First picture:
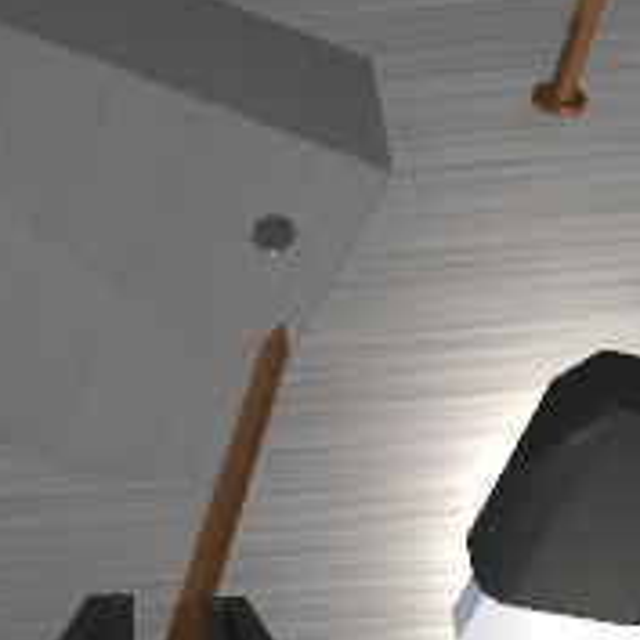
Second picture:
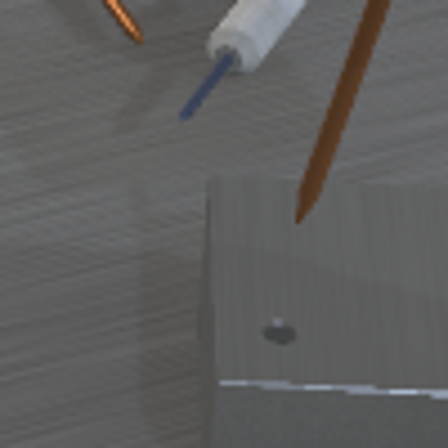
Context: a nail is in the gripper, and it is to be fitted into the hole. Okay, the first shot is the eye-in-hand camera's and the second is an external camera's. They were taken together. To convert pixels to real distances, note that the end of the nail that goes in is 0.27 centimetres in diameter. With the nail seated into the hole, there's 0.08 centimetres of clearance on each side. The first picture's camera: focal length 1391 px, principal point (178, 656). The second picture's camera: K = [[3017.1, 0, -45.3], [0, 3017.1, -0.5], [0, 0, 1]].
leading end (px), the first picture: (282, 325)
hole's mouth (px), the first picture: (273, 234)
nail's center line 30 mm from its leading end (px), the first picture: (216, 536)
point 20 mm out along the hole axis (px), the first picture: (282, 353)
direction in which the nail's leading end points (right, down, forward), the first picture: [0.22, -0.71, 0.67]
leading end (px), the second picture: (297, 223)
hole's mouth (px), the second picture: (280, 332)
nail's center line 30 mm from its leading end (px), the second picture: (374, 15)
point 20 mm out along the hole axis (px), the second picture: (293, 202)
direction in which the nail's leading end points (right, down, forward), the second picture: [-0.24, 0.85, 0.47]
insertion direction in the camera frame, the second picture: [-0.03, 0.85, 0.52]
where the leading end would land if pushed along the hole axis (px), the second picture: (285, 340)
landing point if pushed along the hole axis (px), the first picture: (274, 220)

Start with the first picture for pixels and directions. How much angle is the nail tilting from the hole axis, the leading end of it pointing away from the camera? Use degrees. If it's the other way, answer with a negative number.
+3

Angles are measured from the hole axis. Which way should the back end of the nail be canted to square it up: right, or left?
It should be canted right.

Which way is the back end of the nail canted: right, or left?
It's canted left.

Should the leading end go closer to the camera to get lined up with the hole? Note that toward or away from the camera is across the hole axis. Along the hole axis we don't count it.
no

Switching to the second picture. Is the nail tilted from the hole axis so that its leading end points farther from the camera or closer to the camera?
closer

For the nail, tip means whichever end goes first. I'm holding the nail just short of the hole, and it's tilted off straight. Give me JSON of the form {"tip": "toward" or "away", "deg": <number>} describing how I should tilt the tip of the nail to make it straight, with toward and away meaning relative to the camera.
{"tip": "away", "deg": 4}

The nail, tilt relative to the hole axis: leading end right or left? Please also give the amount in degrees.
left, 12°

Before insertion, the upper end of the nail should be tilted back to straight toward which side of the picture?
Left

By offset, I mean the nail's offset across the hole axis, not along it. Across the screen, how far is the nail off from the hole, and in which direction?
1 mm to the right

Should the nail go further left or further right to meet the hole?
left
